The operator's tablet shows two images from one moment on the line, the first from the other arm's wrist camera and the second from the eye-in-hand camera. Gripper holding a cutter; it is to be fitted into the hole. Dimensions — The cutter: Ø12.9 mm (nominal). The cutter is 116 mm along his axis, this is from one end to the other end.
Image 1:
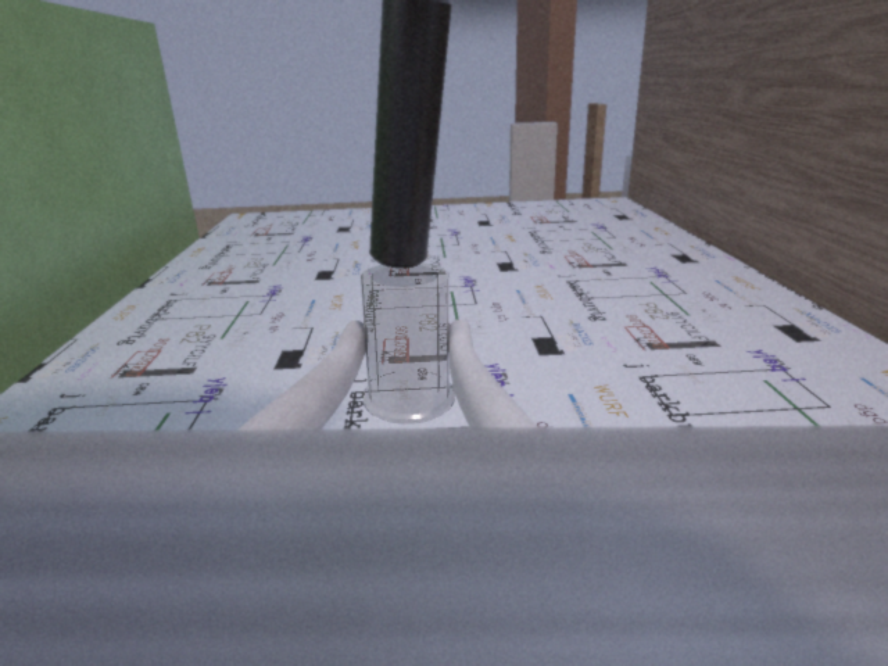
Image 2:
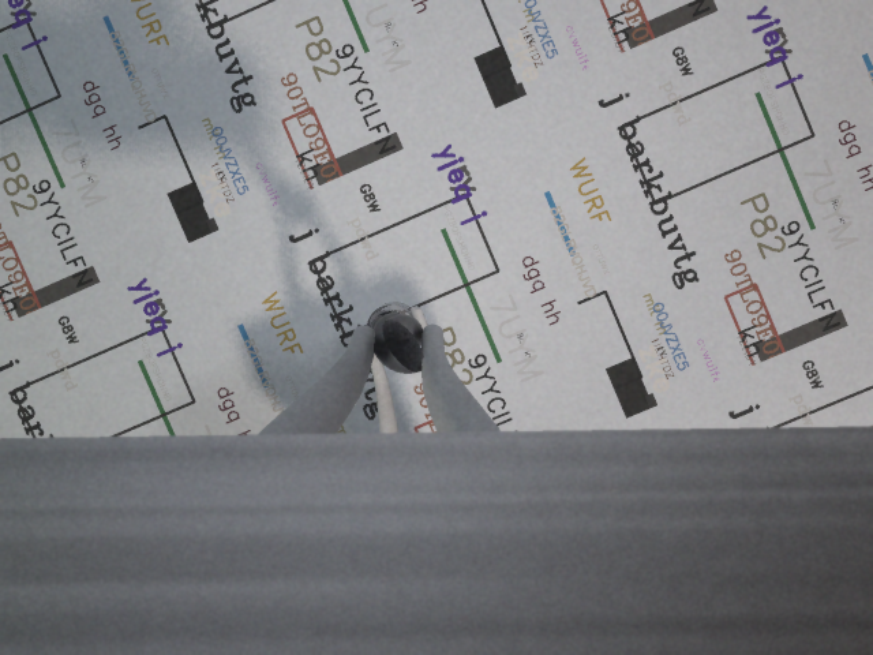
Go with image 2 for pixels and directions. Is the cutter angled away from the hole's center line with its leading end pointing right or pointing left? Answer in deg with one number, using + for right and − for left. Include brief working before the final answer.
Leading end at x=384, y=325
50 mm back along its center line: x=389, y=331
If it were straight, that would be at x=371, y=331
The difference has a component of 18.3 px right
At about 3.09 px/mm, that's 18.3 / 3.09 = 5.9 mm
Its back end leans asin(5.9 / 50) = 7° that way, so its leading end points left
=> -7

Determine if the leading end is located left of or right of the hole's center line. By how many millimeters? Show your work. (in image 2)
Leading end at x=384, y=325, hole at x=390, y=328
Gap along the axis ≈ 2.9 mm
Pushed straight in, it lands at x=385, y=325
Its miss has a component of 5.1 px left
Scale that way ≈ 2.39 px/mm
Offset = 5.1 / 2.39 = 2.1 mm
=> 2.1 mm left

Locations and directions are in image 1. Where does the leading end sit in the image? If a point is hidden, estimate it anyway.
x=397, y=260

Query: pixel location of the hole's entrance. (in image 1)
x=404, y=275

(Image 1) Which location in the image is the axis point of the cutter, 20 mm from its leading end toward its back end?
x=404, y=169

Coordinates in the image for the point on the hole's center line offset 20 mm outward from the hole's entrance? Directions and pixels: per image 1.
x=401, y=184

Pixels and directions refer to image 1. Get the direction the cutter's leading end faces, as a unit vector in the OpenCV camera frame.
[-0.10, 0.89, 0.44]

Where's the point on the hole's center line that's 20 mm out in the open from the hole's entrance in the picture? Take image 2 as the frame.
x=386, y=330

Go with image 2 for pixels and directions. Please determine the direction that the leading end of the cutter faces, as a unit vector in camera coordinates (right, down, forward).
[-0.12, -0.02, 0.99]

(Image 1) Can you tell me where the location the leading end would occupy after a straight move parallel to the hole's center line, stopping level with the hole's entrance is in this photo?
x=398, y=272

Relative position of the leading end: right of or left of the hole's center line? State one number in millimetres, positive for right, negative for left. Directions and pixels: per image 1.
-1.4

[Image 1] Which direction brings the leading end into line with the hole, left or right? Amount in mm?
1.4 mm right
